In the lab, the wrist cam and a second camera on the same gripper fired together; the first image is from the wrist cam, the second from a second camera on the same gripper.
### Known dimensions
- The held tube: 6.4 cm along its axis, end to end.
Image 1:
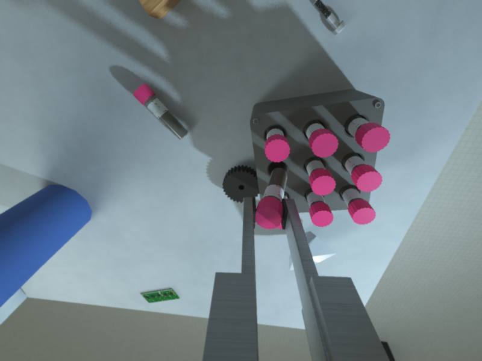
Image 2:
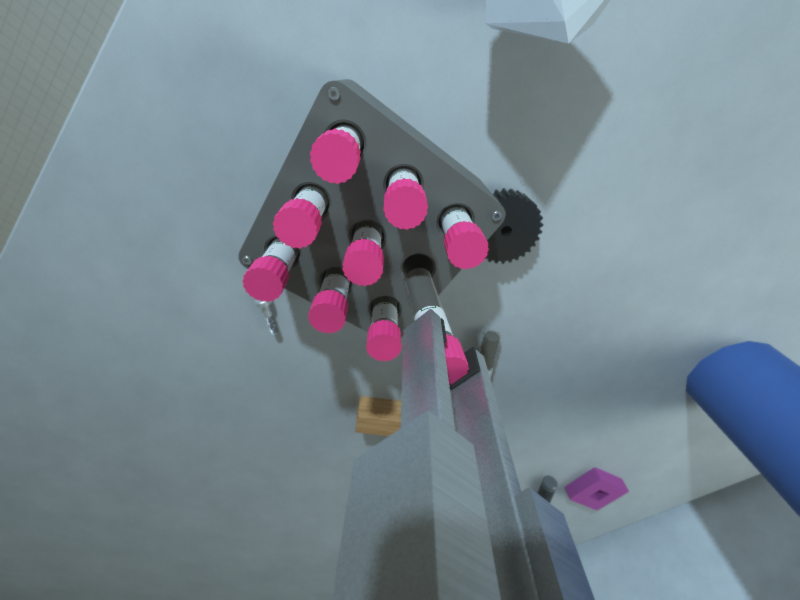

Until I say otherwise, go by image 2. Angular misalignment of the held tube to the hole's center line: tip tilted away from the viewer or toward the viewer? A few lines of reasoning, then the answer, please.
Tip at (417, 278)
20 mm back along its center line: (424, 302)
If it were straight, that would be at (419, 298)
The difference has a component of 5.0 px away from the viewer
At about 1.71 px/mm, that's 5.0 / 1.71 = 2.9 mm
Its rear end leans asin(2.9 / 20) = 8° that way, so its tip points toward the viewer
=> toward

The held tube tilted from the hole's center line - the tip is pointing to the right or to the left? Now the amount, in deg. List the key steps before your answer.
Tip at (417, 278)
20 mm back along its center line: (424, 302)
If it were straight, that would be at (419, 298)
The difference has a component of 4.6 px to the right
At about 2.03 px/mm, that's 4.6 / 2.03 = 2.3 mm
Its rear end leans asin(2.3 / 20) = 7° that way, so its tip points to the left
=> 7 degrees left
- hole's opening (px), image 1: (277, 169)
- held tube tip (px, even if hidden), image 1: (279, 174)
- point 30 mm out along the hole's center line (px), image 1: (279, 185)
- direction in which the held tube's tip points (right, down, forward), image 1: [0.27, -0.47, 0.84]
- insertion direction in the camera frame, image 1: [0.09, -0.49, 0.86]
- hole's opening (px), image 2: (417, 269)
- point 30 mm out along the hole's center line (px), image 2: (421, 297)
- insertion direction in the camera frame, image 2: [-0.02, -0.54, 0.84]
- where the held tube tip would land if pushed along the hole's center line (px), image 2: (416, 268)
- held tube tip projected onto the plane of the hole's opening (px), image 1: (278, 169)

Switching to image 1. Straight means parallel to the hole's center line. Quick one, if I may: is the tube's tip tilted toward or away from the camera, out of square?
Away
